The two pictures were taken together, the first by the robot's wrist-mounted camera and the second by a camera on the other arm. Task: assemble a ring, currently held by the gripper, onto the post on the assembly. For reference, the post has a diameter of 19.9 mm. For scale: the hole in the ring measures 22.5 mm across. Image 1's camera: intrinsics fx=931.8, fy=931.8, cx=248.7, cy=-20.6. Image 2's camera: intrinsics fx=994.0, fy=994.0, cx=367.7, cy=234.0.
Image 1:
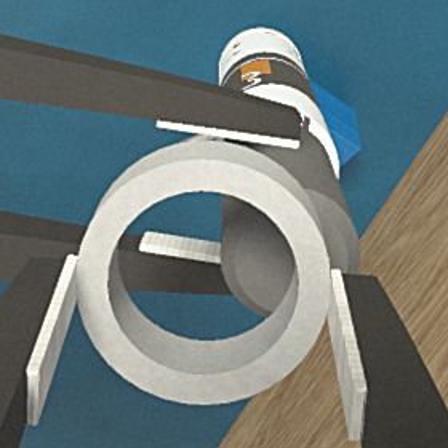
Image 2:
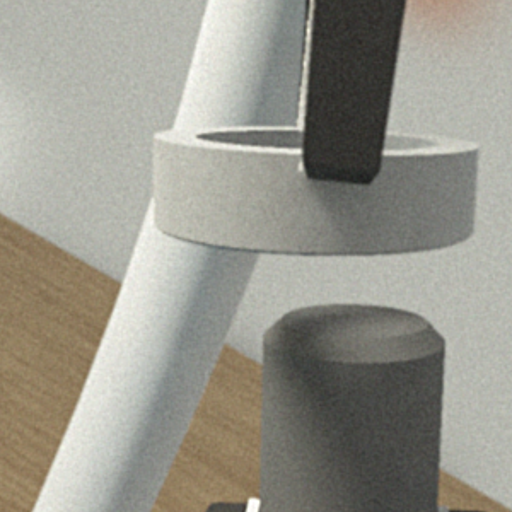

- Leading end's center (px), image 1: x=206, y=255

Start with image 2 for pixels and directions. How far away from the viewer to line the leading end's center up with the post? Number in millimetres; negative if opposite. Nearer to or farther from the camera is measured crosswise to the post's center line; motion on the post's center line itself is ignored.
12.1

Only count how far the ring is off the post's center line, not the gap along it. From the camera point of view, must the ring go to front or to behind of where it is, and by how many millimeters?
To behind, 12.1 mm

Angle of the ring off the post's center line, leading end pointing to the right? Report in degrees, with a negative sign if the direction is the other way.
0
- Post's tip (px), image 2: x=355, y=319
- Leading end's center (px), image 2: x=315, y=225
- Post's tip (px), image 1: x=291, y=260

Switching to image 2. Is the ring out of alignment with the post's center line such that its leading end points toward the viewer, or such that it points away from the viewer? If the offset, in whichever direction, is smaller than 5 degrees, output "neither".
neither
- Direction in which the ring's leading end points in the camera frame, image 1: [0.00, -0.11, 0.99]
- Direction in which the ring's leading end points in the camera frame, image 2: [-0.04, 0.98, 0.17]
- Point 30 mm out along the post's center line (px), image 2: x=365, y=38
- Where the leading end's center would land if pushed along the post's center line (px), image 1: x=208, y=221
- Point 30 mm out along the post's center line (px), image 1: x=309, y=374
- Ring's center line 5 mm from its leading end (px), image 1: x=204, y=272
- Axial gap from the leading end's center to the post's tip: 11.9 mm
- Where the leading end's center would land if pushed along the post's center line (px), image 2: x=311, y=347
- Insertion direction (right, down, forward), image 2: [-0.04, 0.99, 0.15]

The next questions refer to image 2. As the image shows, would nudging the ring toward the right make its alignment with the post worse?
No
